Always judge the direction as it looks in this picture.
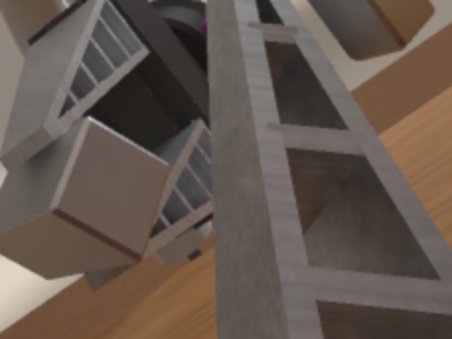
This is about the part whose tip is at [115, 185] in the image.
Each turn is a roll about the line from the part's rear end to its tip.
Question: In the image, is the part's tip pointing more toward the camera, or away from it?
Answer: Toward
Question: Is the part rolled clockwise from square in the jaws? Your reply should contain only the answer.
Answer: No
